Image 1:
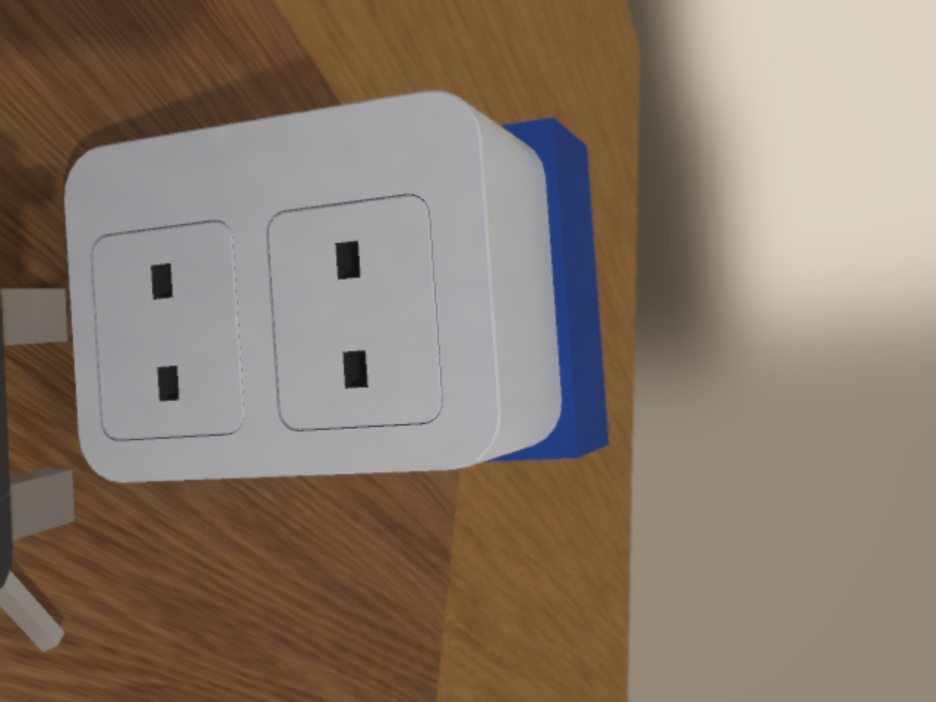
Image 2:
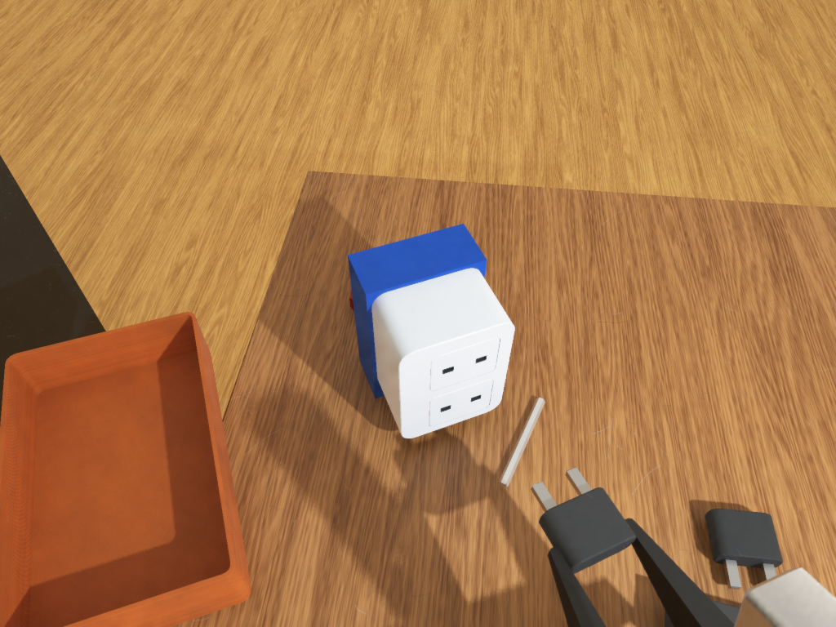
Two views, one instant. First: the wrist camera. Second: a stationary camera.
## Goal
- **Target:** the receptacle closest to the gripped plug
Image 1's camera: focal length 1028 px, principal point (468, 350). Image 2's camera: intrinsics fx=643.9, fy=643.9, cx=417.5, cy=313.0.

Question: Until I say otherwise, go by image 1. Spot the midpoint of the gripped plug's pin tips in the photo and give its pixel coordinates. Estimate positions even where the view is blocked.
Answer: (59, 404)

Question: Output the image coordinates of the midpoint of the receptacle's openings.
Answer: (351, 314)

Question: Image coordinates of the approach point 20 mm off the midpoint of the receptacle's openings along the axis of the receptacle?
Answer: (303, 311)

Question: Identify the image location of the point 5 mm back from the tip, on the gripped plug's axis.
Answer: (29, 409)

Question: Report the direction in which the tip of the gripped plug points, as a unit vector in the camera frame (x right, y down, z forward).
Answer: [0.32, -0.06, 0.95]

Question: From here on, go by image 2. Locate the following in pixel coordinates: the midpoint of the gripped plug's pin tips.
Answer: (553, 477)

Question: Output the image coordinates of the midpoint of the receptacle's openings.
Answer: (464, 364)

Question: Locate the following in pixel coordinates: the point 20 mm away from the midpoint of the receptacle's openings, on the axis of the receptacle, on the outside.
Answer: (478, 390)

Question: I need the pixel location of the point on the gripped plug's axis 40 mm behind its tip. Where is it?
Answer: (596, 544)

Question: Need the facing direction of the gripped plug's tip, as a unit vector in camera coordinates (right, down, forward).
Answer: [-0.42, -0.70, 0.58]

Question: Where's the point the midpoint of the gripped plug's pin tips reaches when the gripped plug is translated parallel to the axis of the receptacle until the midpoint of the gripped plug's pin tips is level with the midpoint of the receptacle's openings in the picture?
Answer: (485, 357)

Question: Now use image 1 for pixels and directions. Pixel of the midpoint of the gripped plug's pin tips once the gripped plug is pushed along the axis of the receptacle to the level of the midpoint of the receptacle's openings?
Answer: (357, 383)

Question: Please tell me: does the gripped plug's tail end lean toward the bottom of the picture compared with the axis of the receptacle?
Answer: yes

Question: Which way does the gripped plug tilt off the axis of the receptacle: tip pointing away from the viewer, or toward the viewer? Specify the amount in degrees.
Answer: 0 degrees

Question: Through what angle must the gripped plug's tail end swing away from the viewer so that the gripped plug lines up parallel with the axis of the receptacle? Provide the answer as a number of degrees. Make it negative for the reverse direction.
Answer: 0

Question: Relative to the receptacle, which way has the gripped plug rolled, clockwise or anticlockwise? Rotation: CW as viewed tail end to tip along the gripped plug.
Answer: clockwise

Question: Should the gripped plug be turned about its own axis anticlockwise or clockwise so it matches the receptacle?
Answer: anticlockwise

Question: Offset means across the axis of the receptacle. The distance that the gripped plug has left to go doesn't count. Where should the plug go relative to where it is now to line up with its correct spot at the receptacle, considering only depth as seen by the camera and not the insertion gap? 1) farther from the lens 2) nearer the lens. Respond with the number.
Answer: 1

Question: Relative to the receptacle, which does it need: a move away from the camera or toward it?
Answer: away
